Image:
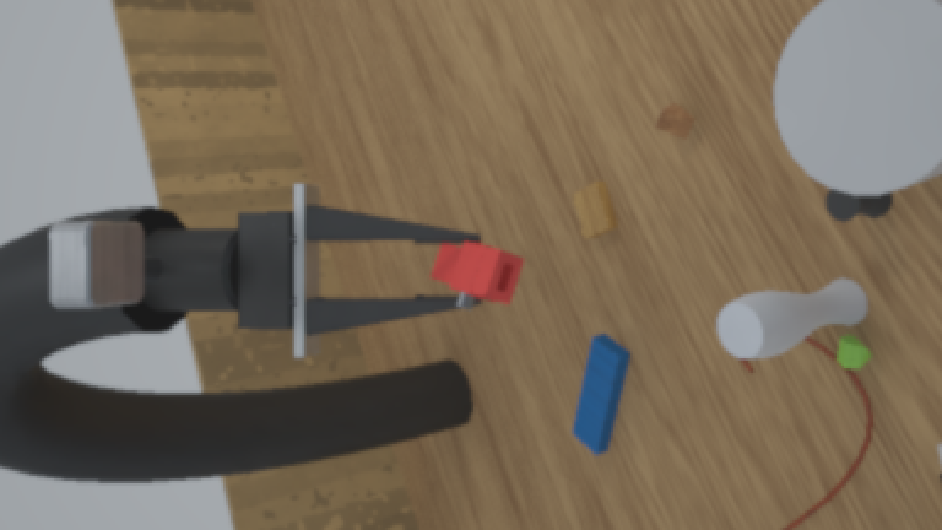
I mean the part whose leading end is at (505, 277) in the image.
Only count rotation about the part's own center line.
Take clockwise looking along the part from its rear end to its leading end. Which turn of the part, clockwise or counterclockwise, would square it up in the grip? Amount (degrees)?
19 degrees clockwise
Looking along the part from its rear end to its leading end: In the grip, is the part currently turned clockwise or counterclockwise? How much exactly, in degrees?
19 degrees counterclockwise
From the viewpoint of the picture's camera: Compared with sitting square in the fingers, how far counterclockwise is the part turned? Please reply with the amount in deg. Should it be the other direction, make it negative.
-19
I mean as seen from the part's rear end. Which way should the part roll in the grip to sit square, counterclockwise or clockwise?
Clockwise
